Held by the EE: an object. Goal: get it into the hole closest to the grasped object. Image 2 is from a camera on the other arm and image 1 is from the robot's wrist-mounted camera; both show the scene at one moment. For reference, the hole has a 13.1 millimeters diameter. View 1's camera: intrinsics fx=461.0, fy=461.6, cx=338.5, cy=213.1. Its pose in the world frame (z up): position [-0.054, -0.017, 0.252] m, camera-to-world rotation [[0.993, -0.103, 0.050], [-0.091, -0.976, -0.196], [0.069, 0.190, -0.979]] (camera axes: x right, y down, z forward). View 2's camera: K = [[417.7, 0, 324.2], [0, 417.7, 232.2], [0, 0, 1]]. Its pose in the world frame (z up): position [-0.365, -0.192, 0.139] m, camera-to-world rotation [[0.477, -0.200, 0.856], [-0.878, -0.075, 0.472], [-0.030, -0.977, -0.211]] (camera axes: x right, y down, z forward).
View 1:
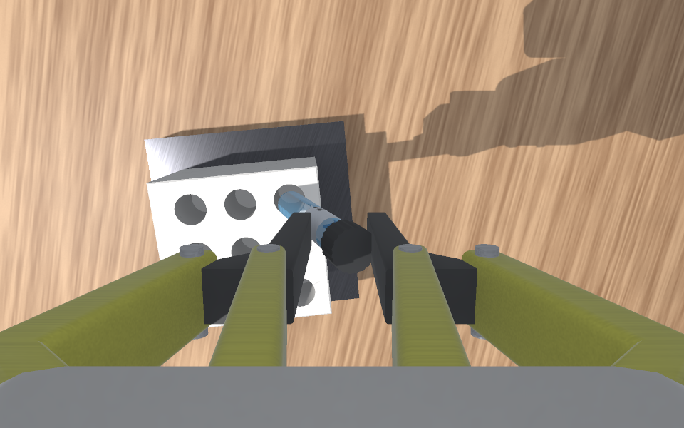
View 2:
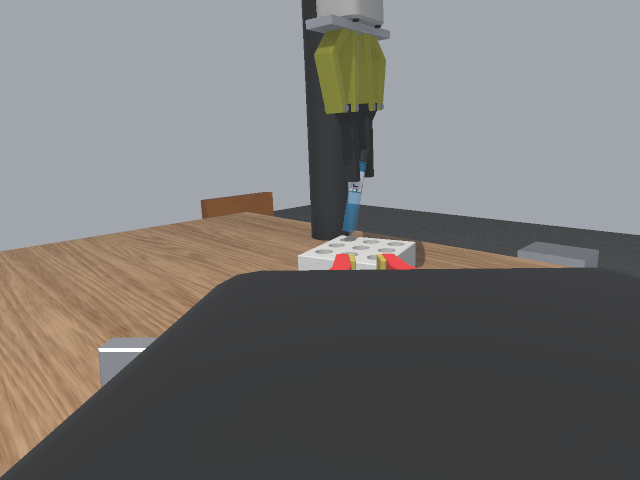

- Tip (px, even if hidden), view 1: (290, 203)
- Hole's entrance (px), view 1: (289, 199)
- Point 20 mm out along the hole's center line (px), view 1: (287, 208)
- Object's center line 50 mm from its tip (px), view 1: (332, 234)
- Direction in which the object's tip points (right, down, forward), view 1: [-0.36, -0.21, 0.91]
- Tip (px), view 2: (348, 231)
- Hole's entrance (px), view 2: (347, 239)
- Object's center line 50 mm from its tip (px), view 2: (358, 171)
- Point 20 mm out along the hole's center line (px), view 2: (347, 215)
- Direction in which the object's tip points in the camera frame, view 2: [-0.16, 0.99, -0.01]
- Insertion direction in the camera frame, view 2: [0.03, 0.98, 0.21]
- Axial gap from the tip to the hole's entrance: 6.5 mm
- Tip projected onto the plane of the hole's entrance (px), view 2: (348, 239)
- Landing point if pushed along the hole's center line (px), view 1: (290, 200)

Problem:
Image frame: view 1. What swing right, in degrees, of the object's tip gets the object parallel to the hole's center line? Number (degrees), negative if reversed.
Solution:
17

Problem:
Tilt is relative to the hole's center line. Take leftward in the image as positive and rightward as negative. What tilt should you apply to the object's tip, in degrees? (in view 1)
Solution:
-17°

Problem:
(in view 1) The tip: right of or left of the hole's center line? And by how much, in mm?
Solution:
Right, 0.5 mm

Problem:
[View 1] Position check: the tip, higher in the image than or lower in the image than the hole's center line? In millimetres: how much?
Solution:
Lower, 0.5 mm

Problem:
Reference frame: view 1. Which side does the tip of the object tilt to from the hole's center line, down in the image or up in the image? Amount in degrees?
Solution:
Up, 2°

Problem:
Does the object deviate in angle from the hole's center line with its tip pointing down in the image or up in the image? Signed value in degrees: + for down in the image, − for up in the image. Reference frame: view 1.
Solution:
-2

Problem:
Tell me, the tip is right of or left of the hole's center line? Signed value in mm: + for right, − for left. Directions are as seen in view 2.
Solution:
0.7

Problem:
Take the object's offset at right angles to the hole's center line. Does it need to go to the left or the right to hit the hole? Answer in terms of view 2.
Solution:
left
